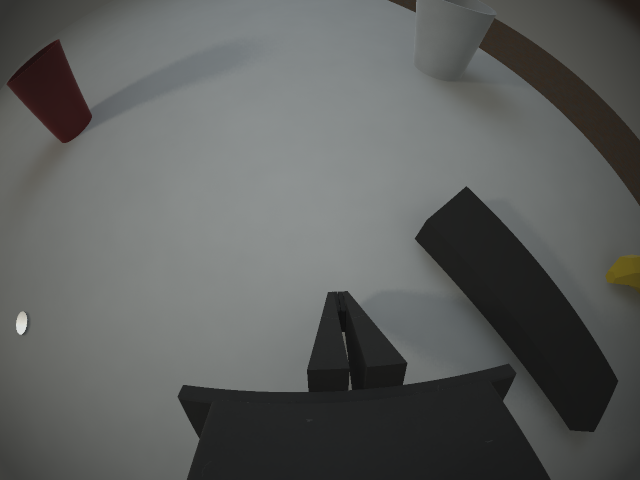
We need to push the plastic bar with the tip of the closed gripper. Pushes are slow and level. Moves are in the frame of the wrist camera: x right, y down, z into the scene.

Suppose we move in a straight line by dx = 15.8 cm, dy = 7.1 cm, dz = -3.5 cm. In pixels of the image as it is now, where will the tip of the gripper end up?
[581, 399]

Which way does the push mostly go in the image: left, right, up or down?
right

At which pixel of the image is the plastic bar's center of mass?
[535, 318]

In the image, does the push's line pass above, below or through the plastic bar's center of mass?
Below it

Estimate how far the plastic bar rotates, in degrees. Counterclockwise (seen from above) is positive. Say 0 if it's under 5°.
10
